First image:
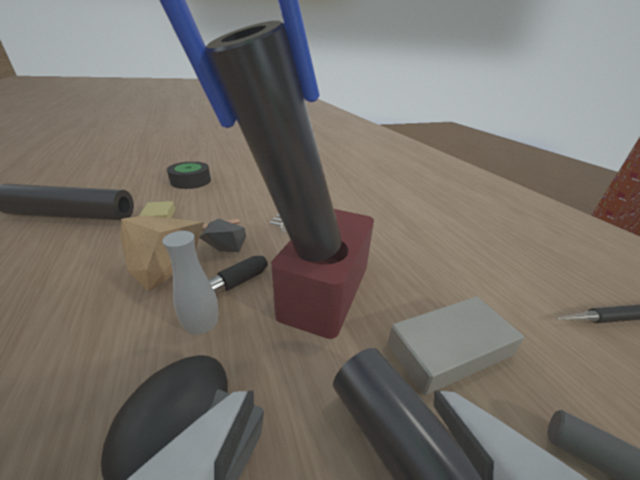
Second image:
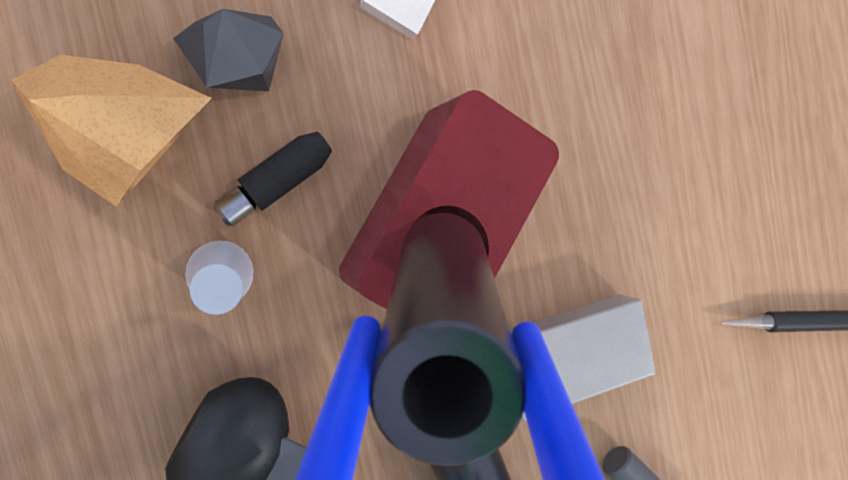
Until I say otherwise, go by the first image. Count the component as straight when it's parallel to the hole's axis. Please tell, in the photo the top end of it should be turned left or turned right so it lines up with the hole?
right
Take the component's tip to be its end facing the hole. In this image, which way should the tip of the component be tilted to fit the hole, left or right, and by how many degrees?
Left, 15 degrees
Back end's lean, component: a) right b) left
b
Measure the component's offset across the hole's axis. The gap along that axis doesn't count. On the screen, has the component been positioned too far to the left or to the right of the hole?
It has been positioned too far to the left.
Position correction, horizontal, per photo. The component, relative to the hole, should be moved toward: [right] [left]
Right
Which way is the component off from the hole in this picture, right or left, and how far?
Left, 3 mm
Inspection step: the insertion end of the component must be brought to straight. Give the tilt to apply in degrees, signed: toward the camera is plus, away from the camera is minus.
13°
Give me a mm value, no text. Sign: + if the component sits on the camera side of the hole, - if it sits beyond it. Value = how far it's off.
2
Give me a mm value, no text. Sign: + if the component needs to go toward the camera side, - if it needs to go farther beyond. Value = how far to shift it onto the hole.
-2
